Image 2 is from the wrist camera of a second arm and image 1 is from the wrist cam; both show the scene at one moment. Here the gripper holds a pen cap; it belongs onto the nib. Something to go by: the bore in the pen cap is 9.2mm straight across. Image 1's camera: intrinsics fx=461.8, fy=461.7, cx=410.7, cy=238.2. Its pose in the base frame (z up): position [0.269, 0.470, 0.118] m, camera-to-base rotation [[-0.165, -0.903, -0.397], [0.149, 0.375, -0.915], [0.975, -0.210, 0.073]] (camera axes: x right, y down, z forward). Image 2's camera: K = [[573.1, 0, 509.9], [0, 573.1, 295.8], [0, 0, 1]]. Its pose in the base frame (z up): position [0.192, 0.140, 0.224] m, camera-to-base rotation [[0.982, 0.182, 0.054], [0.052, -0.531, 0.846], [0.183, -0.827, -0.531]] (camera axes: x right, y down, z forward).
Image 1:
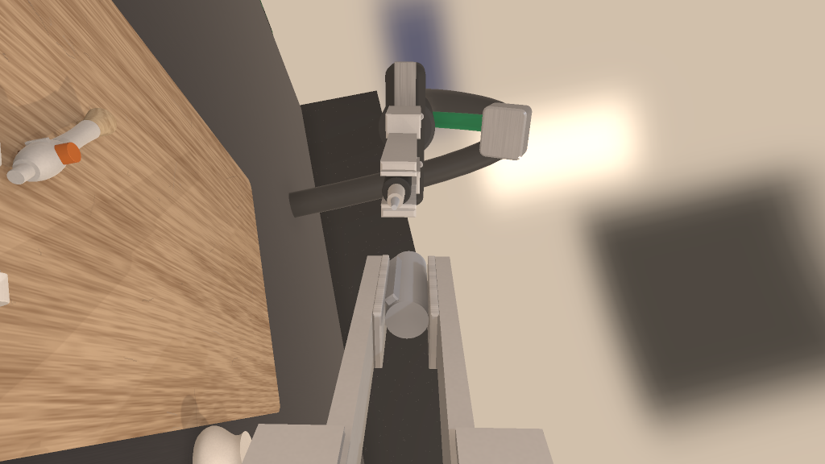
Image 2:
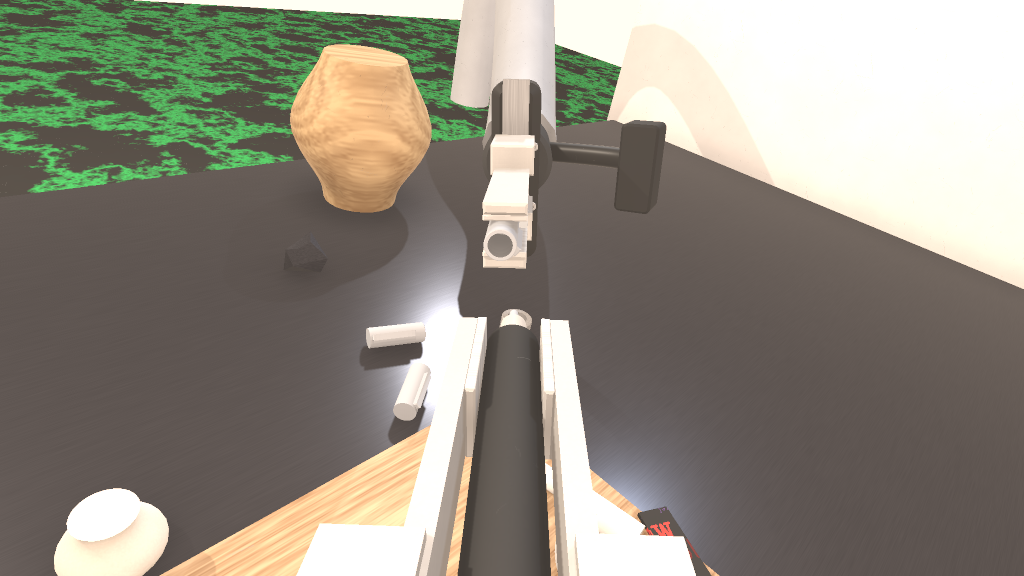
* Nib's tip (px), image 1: (394, 207)
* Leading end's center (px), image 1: (408, 266)
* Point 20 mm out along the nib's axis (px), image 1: (391, 225)
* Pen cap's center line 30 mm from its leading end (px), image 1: (407, 312)
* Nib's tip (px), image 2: (513, 313)
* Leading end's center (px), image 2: (500, 245)
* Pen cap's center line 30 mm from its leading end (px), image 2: (504, 223)
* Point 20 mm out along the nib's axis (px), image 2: (514, 288)
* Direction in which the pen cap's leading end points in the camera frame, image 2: [-0.04, 0.39, -0.92]
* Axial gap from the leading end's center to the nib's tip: 44 mm
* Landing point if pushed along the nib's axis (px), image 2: (494, 290)
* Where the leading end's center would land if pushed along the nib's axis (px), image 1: (410, 220)
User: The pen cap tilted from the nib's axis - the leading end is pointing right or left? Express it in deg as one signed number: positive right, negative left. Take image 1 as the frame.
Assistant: 0.0
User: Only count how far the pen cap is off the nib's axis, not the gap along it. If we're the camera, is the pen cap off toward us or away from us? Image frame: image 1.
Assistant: away from us
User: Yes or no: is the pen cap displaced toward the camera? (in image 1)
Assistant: No
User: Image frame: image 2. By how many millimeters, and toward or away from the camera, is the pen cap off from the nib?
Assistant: 7 mm toward the camera.
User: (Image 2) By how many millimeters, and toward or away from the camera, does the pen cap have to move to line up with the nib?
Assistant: 7 mm away from the camera.
